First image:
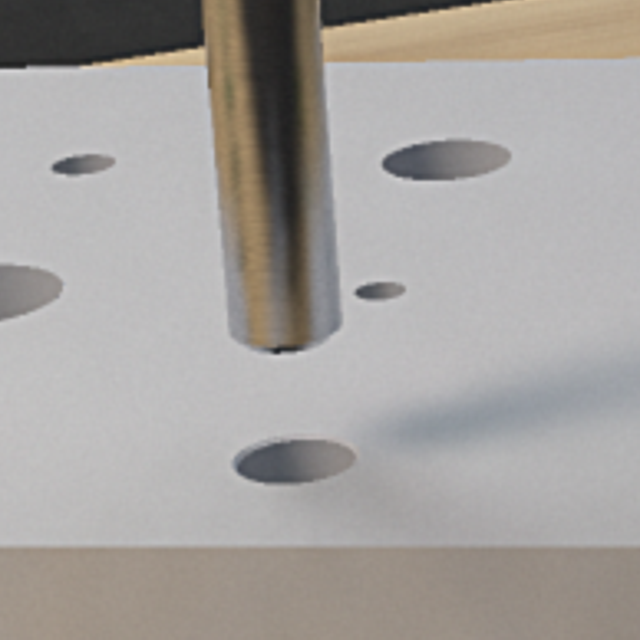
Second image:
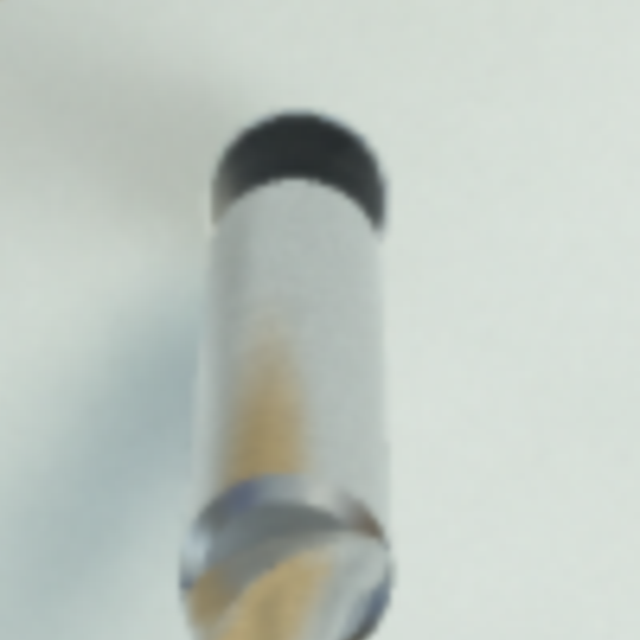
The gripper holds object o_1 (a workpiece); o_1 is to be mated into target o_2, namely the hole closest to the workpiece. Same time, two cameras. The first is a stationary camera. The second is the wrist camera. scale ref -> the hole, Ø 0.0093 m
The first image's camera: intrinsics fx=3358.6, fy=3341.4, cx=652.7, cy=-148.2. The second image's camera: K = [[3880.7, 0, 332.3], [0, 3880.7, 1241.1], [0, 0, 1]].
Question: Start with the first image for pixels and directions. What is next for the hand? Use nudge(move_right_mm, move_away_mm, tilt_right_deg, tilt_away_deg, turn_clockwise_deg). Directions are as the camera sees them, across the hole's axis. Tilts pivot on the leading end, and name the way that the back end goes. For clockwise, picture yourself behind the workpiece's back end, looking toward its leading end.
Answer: nudge(0.0, 0.1, 0, 0, 0)
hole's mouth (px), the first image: [296, 458]
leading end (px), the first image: [286, 336]
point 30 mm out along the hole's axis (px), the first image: [268, 95]
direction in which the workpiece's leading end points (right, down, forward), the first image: [0.05, 0.97, 0.22]
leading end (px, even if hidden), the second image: [294, 261]
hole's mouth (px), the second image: [297, 204]
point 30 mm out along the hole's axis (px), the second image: [291, 393]
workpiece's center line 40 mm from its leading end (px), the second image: [286, 552]
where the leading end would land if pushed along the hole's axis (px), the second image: [296, 202]
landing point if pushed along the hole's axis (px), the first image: [295, 458]

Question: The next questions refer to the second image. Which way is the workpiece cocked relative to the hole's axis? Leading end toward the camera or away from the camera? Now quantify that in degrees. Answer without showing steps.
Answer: away, 0.1°
